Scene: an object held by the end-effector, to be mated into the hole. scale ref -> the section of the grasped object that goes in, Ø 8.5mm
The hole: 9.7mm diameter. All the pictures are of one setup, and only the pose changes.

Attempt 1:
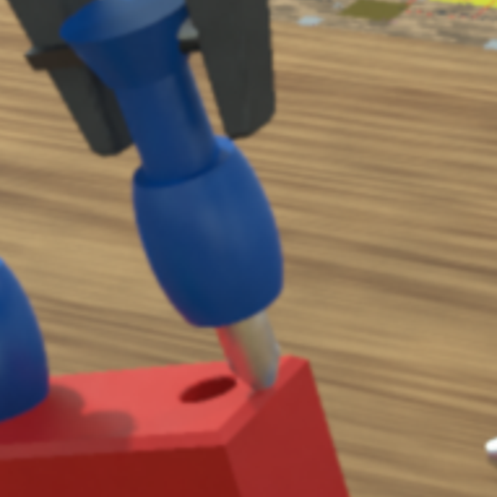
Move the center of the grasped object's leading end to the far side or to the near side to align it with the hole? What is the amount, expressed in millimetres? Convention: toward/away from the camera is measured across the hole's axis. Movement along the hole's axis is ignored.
Far side, 6.4 mm

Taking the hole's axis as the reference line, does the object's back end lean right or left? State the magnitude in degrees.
Left, 2.5 deg

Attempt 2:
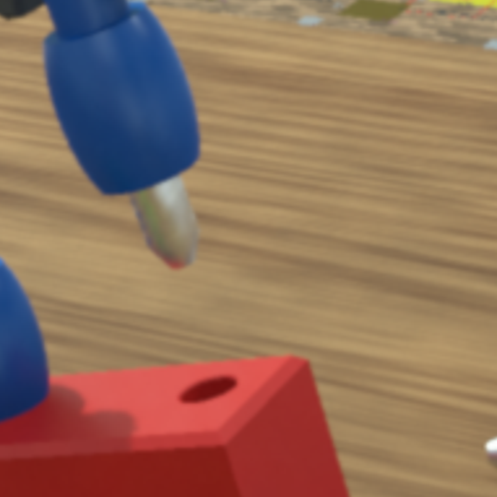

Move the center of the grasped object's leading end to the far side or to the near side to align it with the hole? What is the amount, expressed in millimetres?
Far side, 4.4 mm

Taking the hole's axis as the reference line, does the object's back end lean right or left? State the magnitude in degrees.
Left, 2.5 deg

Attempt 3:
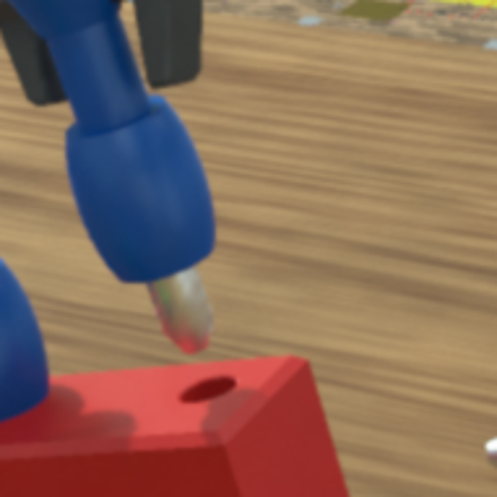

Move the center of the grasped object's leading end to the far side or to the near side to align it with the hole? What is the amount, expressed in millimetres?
Far side, 1.5 mm

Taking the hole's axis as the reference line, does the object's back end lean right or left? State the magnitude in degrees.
Left, 1.5 deg

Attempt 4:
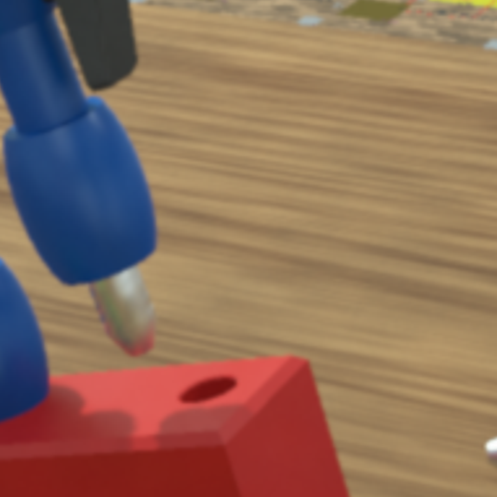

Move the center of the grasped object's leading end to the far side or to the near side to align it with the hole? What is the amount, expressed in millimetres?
Far side, 1.6 mm

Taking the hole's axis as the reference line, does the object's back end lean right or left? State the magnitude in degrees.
Left, 2.3 deg

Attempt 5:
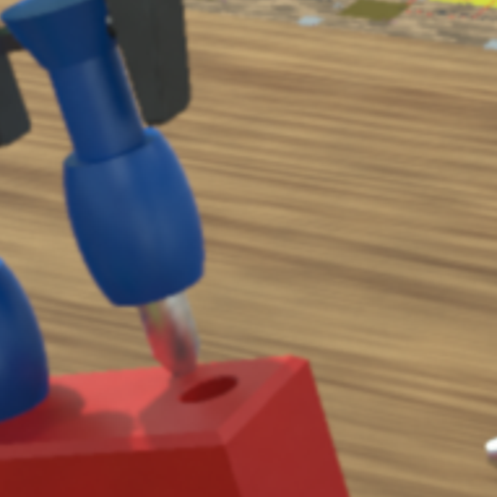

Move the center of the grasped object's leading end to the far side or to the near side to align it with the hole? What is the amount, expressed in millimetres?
Near side, 11.3 mm

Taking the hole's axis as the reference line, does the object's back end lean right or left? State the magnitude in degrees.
0.0 deg
